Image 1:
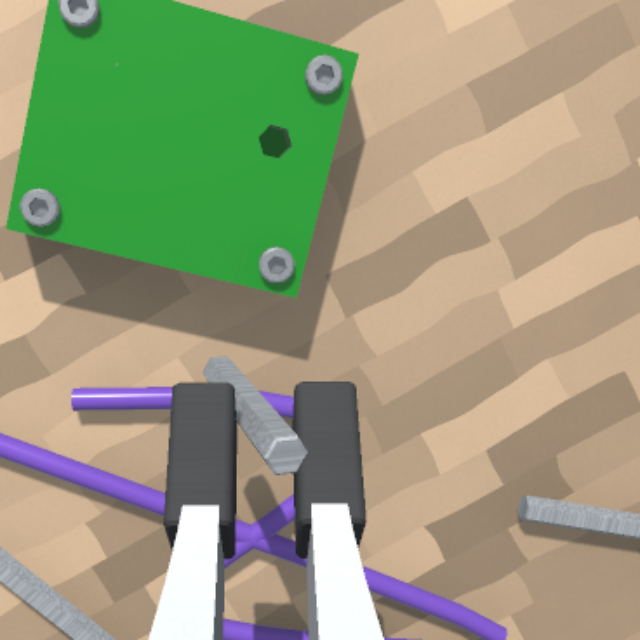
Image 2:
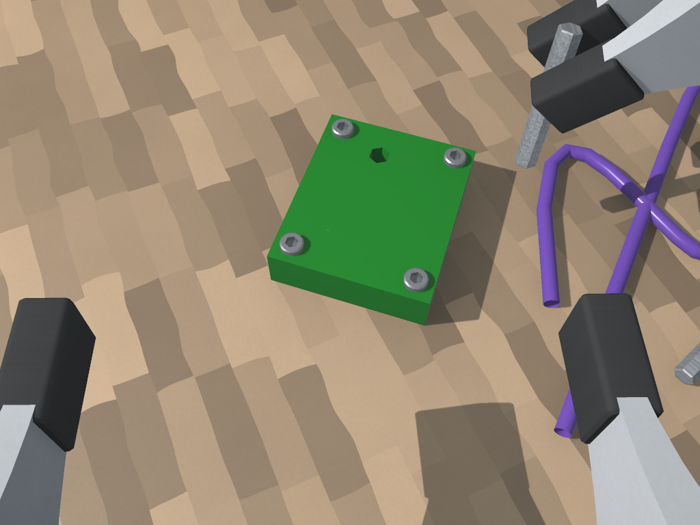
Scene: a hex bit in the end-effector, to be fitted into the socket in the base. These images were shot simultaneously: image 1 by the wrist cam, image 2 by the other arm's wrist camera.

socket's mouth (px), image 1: [275, 141]
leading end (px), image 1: [218, 370]
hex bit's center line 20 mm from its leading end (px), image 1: [247, 406]
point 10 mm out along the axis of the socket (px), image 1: [279, 139]
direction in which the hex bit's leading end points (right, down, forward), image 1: [-0.30, -0.25, 0.92]
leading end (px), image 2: [524, 162]
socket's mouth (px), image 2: [379, 155]
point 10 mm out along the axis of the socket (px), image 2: [381, 133]
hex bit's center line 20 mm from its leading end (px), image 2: [545, 102]
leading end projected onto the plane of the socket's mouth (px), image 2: [513, 193]
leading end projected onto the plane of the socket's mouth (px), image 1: [217, 353]

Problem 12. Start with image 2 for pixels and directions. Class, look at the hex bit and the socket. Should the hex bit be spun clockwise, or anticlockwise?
clockwise

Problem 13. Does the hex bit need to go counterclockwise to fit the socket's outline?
No

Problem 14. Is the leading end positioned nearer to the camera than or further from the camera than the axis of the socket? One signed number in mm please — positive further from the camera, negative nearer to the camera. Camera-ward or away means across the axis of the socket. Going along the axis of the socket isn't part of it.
-5

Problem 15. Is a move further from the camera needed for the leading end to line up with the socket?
yes

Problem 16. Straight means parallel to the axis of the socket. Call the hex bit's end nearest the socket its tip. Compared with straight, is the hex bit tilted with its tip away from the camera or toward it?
It's tilted with its tip toward the camera.

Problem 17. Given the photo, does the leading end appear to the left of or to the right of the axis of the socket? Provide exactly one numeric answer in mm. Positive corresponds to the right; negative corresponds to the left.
42

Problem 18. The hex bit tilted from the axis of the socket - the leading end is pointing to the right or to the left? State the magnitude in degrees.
1° left

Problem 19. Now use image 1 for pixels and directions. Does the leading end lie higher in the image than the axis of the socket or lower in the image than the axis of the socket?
lower

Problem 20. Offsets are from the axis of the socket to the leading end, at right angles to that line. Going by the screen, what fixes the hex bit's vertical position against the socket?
Bring it higher

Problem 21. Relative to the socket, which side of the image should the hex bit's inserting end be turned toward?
Right
